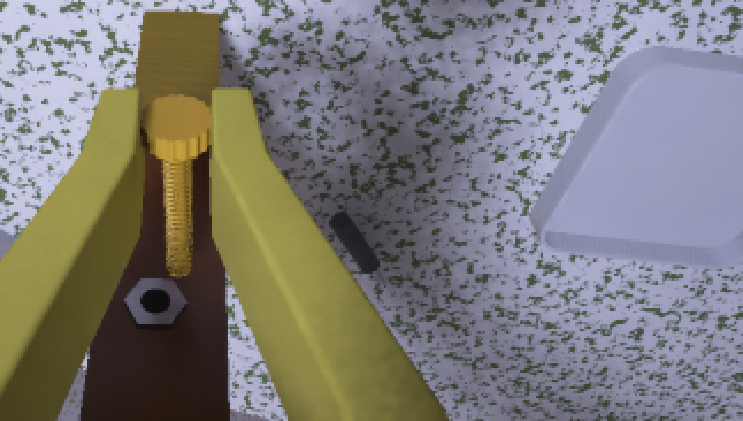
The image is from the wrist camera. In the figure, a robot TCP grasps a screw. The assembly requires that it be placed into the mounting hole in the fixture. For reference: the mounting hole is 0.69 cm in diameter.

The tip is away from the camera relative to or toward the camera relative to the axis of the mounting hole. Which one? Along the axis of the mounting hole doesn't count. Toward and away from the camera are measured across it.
away
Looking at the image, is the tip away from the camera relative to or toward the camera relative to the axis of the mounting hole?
away
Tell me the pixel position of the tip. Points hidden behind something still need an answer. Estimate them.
(178, 267)
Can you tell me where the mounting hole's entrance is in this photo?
(155, 300)
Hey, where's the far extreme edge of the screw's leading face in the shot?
(178, 257)
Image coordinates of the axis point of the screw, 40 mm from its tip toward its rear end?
(176, 133)
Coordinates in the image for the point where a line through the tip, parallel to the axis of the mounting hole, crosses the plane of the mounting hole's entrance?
(177, 288)
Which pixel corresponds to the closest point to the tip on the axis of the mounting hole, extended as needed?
(155, 280)
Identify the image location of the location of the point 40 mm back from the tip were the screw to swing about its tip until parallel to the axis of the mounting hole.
(183, 134)
